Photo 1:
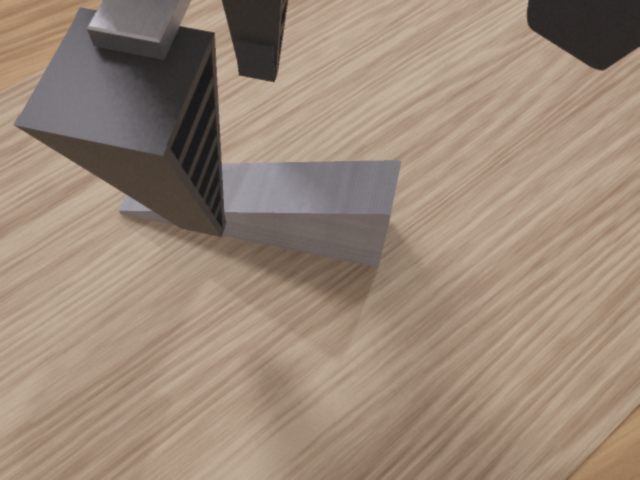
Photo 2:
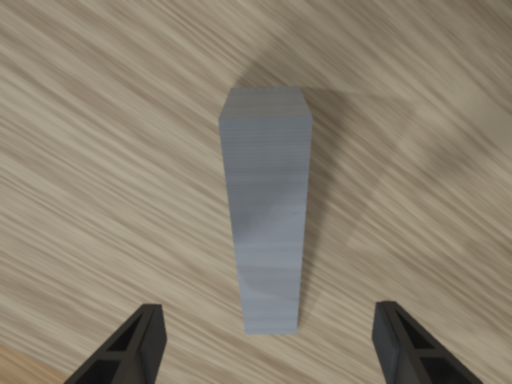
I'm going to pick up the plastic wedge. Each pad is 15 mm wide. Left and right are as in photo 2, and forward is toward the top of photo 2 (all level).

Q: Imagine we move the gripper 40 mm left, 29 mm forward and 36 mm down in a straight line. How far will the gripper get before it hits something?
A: About 34 mm
